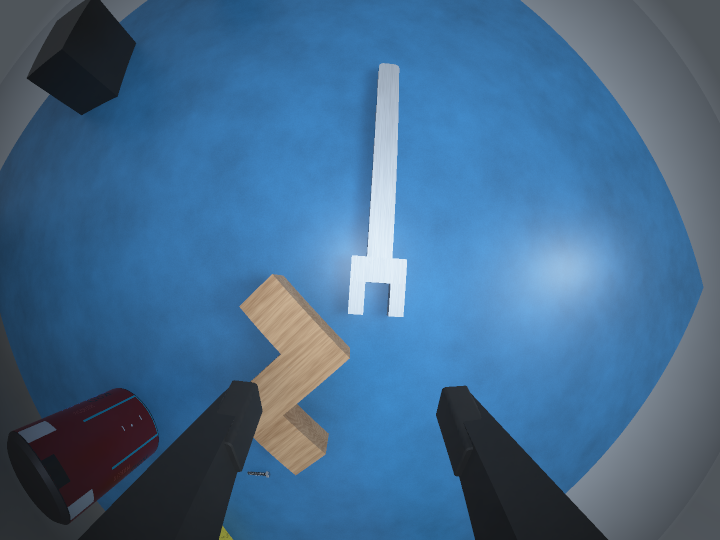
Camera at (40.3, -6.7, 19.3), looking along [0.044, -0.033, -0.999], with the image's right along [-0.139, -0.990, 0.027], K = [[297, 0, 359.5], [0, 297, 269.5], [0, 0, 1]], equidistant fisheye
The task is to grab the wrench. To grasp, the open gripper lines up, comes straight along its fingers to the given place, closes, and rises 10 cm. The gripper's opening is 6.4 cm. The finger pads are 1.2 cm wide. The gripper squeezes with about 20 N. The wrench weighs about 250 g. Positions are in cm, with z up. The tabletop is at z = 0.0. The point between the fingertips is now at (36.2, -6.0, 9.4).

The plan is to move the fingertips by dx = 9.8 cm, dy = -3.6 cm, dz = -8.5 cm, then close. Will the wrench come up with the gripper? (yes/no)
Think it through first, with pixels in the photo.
Open fingertips: (334, 189) and (432, 194)
Their height above the table: 0.9 cm
Way in: clear.
The fingers overlap it by 0.2 cm from their tips.
Width at the pads: 1.5 cm
Once gripped, the pads press on it about 5° from head-on.
Weight: about 250 g
Center of mass: (383, 184)
The pads can hold that.
Answer: yes

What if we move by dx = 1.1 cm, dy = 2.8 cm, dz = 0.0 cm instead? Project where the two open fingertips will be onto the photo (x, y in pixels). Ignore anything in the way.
(187, 371) and (355, 387)

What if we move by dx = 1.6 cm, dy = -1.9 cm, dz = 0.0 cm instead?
(304, 349) and (484, 349)
